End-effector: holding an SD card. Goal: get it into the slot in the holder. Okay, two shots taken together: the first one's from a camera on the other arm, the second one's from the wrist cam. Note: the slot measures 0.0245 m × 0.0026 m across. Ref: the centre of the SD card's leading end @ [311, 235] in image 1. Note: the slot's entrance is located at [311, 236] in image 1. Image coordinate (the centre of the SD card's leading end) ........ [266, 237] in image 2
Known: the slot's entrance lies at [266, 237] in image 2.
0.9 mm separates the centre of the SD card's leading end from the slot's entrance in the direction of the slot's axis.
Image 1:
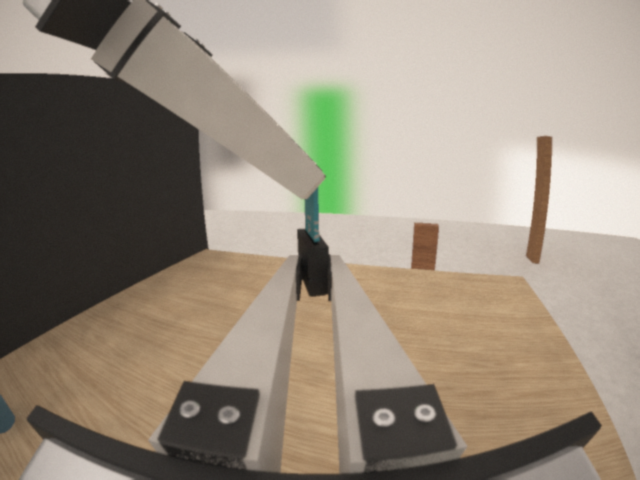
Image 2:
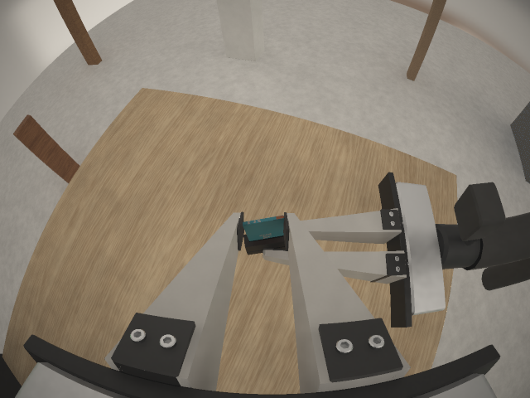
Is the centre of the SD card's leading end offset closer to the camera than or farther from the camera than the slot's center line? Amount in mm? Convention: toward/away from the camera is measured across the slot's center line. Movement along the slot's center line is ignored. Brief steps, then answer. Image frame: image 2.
Image 2: leading end at [266, 237], slot at [266, 237]
Image 1: leading end at [311, 235], slot at [311, 236]
Let g be the gap along the axis, d the offset away from image 2's camera, and s the offset to the right in image 2
s ≈ 0.0 mm
In image 2 it looks 0.4 mm out along the axis: 0.3 g + 0.95 d = 0.4
In image 1 it looks 0.9 mm out along the axis: 0.95 g + 0.02 d - 0.3 s = 0.9
Solving: g = 0.9 mm, d = 0.1 mm
=> farther, 0.1 mm
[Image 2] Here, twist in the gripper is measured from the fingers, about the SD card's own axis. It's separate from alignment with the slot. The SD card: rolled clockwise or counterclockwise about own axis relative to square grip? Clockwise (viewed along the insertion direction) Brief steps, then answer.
Across its leading end, its midline runs from [249, 239] to [283, 234]
Square in the fingers, that would run from [249, 237] to [283, 236]
So it's rolled about 10° counterclockwise
=> counterclockwise
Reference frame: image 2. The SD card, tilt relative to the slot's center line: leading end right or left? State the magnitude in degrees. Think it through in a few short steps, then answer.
Leading end at [266, 237]
30 mm back along its center line: [263, 221]
If it were straight, that would be at [265, 221]
The difference has a component of 2.5 px left
At about 1.74 px/mm, that's 2.5 / 1.74 = 1.4 mm
Its rear end leans asin(1.4 / 30) = 3° that way, so its leading end points right
=> right, 3°
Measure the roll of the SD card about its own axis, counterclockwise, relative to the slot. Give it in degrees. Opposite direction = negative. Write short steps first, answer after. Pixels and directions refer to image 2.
Across its leading end, its midline runs from [249, 239] to [283, 234]
Matched to the slot, that would run from [249, 239] to [283, 234]
So it's rolled about 0°
=> 0
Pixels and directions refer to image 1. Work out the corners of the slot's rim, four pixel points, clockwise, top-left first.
[304, 230], [309, 229], [319, 244], [313, 245]
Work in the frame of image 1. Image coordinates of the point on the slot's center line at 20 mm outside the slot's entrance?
[310, 194]
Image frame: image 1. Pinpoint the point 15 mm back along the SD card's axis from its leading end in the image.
[310, 203]
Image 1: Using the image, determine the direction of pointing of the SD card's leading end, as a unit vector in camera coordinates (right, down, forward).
[0.02, 0.96, 0.27]
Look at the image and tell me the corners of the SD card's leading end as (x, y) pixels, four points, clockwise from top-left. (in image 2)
[249, 238], [283, 232], [283, 235], [249, 241]
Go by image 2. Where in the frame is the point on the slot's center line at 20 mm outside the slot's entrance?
[266, 227]
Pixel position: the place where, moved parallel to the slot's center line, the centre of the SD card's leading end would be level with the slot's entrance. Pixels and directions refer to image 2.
[266, 237]
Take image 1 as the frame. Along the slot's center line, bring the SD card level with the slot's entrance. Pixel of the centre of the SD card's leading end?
[311, 236]
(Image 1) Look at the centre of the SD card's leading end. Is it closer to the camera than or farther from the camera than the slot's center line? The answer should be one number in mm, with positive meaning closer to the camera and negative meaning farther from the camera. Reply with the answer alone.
0.0
